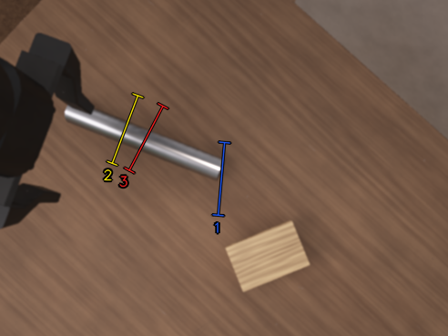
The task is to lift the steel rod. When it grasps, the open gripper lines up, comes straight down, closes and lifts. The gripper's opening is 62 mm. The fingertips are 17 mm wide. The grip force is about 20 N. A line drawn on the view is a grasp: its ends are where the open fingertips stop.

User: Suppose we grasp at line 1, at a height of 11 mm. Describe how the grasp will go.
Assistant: It slips out as the fingers close.
